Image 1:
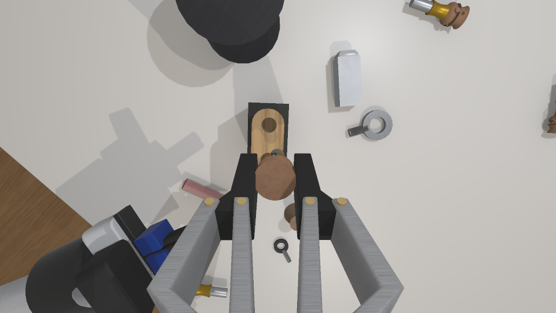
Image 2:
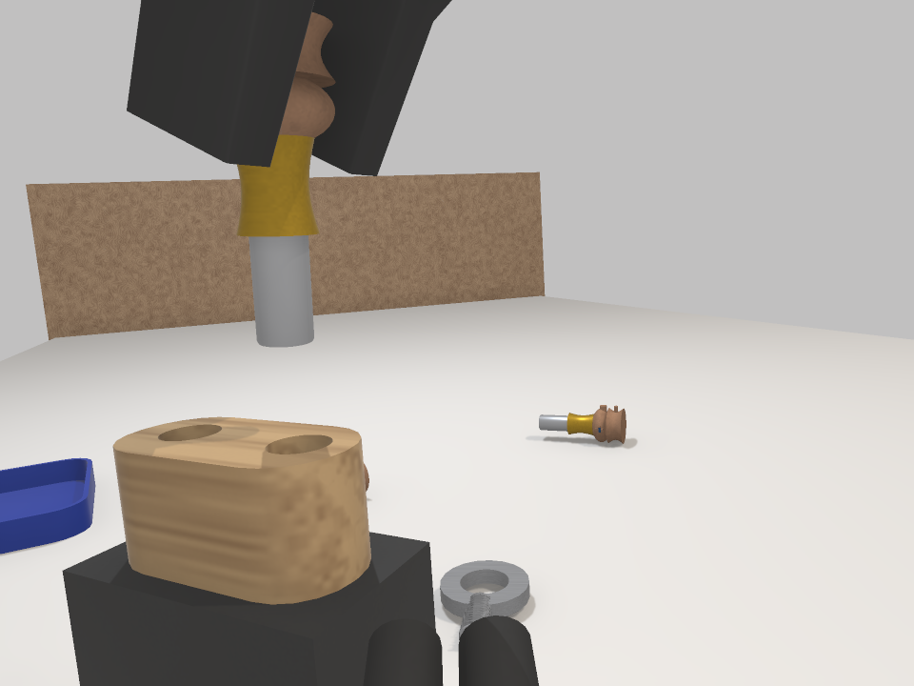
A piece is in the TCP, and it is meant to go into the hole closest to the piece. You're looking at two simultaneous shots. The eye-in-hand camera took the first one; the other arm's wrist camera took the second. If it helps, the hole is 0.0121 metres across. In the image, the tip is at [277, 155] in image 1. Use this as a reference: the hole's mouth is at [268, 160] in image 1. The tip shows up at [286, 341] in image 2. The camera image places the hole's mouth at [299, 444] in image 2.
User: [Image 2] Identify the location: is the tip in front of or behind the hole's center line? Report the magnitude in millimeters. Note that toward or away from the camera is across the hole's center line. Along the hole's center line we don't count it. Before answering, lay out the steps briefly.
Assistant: Tip at [286, 341], hole at [299, 444]
Gap along the axis ≈ 17.8 mm
Pushed straight in, it lands at [294, 431]
Its miss has a component of 13.1 px away from the viewer
Scale that way ≈ 1.36 px/mm
Offset = 13.1 / 1.36 = 9.6 mm
=> behind, 9.6 mm
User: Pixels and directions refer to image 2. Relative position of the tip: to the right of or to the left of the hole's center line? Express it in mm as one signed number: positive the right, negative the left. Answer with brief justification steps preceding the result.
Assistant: Tip at [286, 341], hole at [299, 444]
Gap along the axis ≈ 17.8 mm
Pushed straight in, it lands at [294, 431]
Its miss has a component of 3.2 px to the left
Scale that way ≈ 5.47 px/mm
Offset = 3.2 / 5.47 = 0.6 mm
=> -0.6
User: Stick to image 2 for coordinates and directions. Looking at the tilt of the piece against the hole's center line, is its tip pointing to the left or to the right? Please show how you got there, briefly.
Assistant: Tip at [286, 341]
30 mm back along its center line: [275, 180]
If it were straight, that would be at [270, 181]
The difference has a component of 4.6 px to the right
At about 5.63 px/mm, that's 4.6 / 5.63 = 0.8 mm
Its rear end leans asin(0.8 / 30) = 2° that way, so its tip points to the left
=> left
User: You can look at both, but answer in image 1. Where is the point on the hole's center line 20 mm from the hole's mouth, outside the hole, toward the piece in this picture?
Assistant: [267, 165]
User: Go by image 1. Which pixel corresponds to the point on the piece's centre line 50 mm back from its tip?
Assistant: [275, 176]
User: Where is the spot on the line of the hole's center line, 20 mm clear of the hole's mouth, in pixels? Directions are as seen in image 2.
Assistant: [288, 335]
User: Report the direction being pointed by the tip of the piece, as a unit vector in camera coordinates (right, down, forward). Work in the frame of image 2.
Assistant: [0.01, 0.98, 0.22]
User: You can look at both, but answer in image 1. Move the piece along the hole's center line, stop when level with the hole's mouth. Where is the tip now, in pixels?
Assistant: [276, 151]
